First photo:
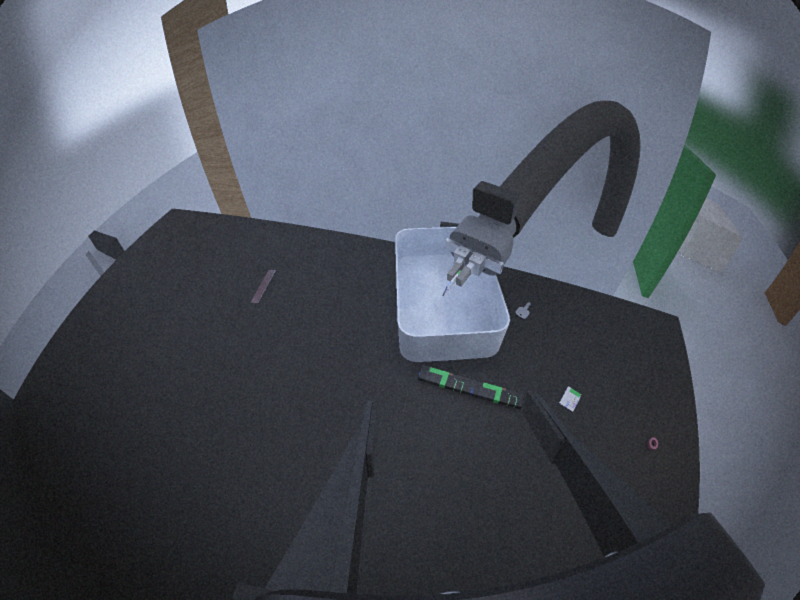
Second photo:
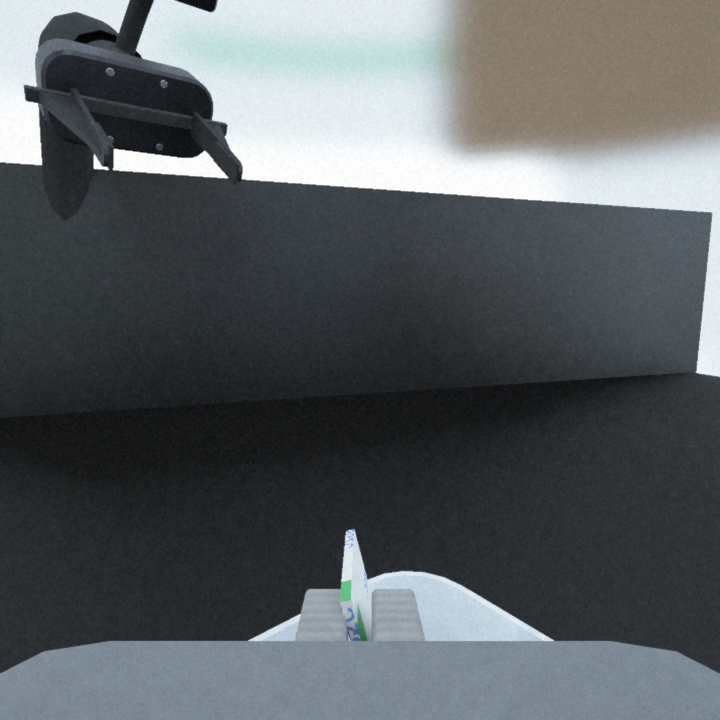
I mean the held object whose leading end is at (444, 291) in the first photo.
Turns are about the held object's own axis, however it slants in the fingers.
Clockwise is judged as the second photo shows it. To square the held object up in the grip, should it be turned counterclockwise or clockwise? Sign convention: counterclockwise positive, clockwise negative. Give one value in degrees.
-14.5

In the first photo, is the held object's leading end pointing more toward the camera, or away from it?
toward
